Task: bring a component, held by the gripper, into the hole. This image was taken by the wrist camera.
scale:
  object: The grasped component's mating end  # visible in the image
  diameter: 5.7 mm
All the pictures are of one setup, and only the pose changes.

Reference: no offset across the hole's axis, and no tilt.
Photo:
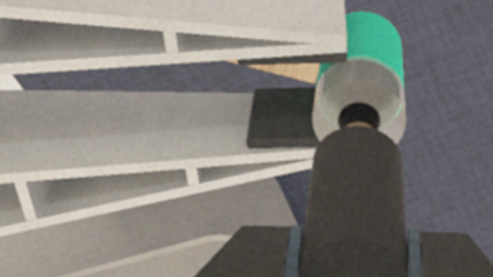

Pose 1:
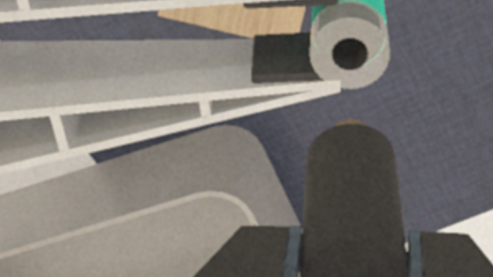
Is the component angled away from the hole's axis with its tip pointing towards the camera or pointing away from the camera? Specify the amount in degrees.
0°
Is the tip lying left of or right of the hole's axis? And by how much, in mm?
0 mm
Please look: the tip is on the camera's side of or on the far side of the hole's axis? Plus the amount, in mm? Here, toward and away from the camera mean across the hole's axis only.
2 mm to the camera's side
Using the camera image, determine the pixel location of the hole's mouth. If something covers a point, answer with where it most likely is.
(350, 54)
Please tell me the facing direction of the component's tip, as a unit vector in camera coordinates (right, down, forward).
[-0.04, -0.56, 0.83]
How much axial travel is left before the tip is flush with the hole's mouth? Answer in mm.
27 mm

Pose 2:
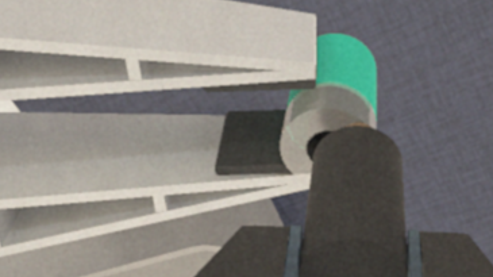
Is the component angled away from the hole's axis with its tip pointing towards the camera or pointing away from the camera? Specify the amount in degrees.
0°
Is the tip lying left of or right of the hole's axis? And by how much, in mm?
4 mm right
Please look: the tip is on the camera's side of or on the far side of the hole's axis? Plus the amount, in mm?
2 mm to the camera's side
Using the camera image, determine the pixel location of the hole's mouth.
(328, 149)
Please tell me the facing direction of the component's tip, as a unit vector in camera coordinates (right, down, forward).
[0.01, -0.54, 0.84]
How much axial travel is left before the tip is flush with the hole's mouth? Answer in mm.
0 mm

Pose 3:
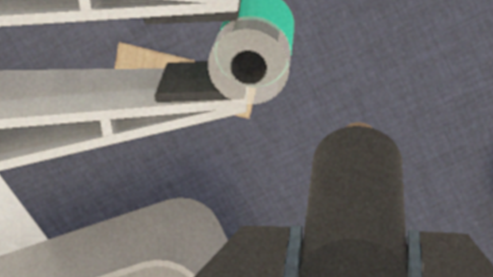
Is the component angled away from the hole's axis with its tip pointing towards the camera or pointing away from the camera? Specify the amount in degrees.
7° towards
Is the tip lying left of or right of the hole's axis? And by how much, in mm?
17 mm right
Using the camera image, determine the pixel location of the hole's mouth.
(248, 67)
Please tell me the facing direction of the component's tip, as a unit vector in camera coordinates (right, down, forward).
[0.01, -0.54, 0.84]
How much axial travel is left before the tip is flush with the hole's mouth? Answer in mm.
27 mm

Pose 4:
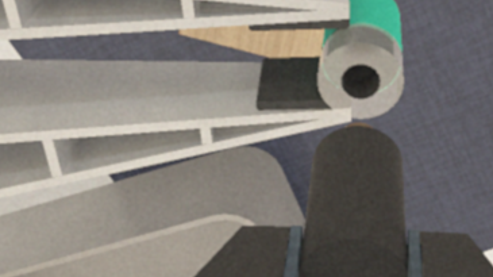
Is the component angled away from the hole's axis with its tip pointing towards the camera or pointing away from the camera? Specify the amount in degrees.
0°
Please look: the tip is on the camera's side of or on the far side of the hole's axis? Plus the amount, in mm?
0 mm
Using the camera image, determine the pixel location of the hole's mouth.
(360, 81)
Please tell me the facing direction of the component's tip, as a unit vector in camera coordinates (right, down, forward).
[0.01, -0.54, 0.84]
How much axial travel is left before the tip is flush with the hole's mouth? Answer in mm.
16 mm

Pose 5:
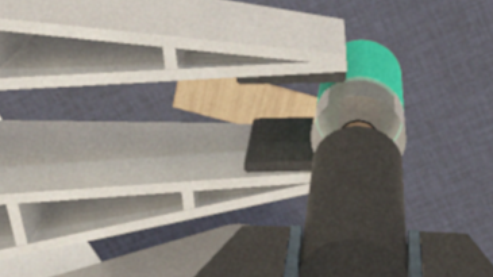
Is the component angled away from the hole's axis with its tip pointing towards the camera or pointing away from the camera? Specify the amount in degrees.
6° towards
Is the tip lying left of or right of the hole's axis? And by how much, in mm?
0 mm
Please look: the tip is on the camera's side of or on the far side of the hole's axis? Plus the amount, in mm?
1 mm to the camera's side
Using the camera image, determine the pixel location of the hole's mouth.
(358, 139)
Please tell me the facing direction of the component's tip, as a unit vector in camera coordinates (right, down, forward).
[0.01, -0.54, 0.84]
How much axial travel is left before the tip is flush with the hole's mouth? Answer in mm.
2 mm

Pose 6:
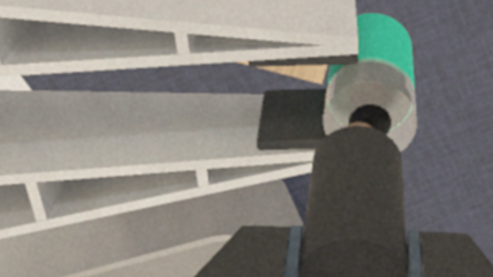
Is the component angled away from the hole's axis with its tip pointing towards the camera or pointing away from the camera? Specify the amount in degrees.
0°
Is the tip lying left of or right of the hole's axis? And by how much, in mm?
2 mm left
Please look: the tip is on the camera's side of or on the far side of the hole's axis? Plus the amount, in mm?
0 mm
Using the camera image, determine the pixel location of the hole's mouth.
(370, 122)
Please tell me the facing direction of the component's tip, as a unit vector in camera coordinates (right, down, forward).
[0.01, -0.54, 0.84]
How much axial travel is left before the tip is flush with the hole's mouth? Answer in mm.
5 mm

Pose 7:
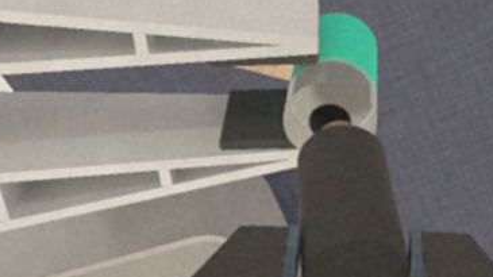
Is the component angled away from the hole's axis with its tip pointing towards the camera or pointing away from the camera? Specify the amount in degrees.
0°
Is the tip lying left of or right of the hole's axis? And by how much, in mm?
1 mm right
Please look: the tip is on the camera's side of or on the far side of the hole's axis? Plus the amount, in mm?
1 mm to the camera's side
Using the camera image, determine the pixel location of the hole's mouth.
(330, 122)
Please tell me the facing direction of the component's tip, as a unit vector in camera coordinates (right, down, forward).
[-0.10, -0.55, 0.83]
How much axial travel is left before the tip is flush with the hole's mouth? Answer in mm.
5 mm
